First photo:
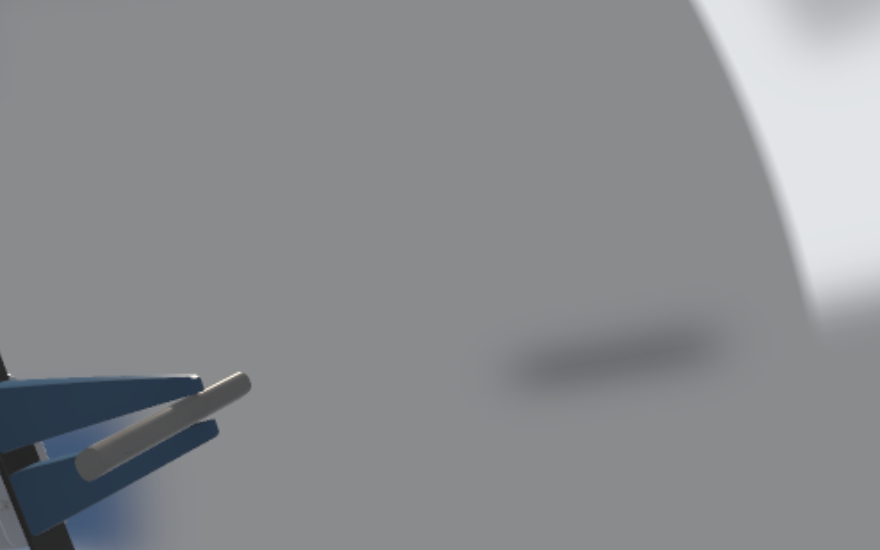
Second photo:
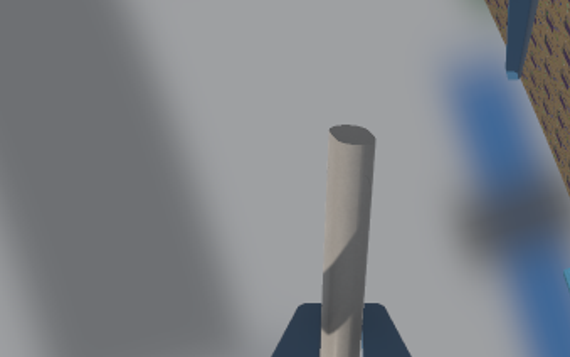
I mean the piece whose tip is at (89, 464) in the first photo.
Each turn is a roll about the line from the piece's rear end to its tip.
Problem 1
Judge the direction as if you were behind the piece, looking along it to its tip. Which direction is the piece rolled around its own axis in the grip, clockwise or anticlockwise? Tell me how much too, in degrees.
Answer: Clockwise, 16°
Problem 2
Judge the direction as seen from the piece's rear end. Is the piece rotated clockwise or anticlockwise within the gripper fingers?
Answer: Clockwise
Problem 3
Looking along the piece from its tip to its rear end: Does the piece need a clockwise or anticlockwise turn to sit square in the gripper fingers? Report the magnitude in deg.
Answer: Clockwise, 16°
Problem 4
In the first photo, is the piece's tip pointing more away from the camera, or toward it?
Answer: Toward
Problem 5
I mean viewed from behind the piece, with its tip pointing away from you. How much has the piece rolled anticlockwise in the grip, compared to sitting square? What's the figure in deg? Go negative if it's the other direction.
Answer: -16
